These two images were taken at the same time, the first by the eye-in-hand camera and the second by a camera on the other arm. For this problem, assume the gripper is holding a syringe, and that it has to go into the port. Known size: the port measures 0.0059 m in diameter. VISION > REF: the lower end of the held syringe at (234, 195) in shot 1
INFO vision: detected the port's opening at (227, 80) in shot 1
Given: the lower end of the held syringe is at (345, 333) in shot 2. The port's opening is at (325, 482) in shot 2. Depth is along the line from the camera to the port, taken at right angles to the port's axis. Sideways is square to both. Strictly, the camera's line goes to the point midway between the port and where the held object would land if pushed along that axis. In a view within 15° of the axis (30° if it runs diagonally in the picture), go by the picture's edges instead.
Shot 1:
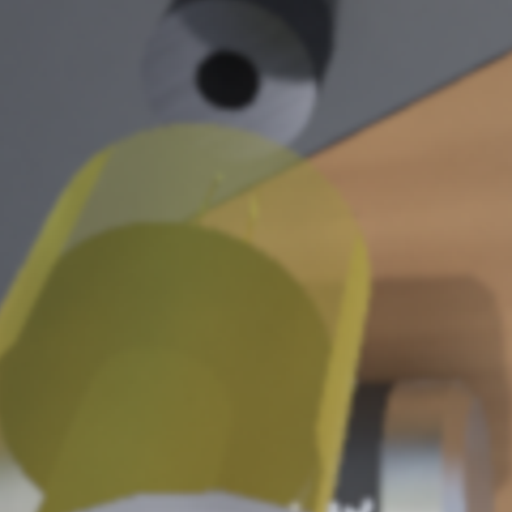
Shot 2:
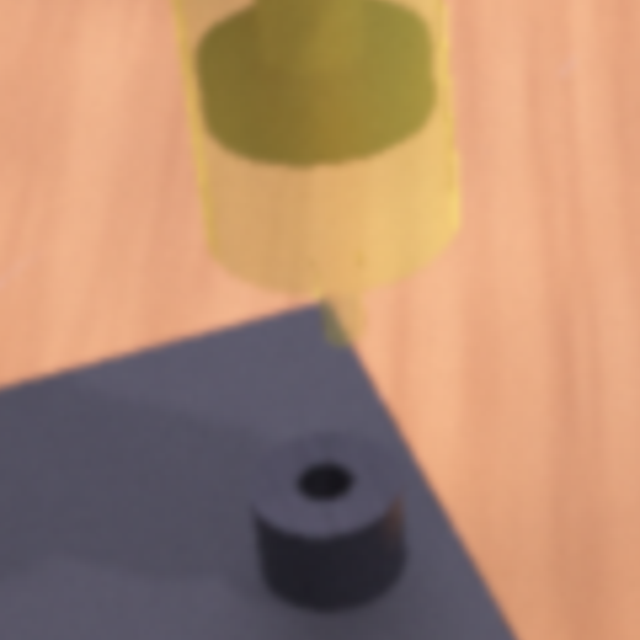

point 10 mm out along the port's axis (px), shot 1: (202, 130)
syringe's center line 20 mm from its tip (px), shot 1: (191, 319)
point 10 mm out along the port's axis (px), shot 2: (317, 407)
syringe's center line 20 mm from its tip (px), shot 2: (326, 160)
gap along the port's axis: 1.65 cm
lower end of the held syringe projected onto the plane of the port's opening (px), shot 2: (356, 458)
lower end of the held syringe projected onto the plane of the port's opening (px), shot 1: (273, 108)

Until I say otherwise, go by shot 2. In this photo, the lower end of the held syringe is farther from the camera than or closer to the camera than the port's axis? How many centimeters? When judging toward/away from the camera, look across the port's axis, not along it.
0.30 cm farther

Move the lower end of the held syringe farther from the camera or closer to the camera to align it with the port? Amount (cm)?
0.30 cm closer

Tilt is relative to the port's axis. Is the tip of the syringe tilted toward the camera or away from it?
toward

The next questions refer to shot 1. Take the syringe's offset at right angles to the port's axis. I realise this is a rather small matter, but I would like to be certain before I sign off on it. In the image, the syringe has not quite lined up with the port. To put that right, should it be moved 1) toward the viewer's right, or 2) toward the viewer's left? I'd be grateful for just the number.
2

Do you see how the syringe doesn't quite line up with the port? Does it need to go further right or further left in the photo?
It needs to go further left.
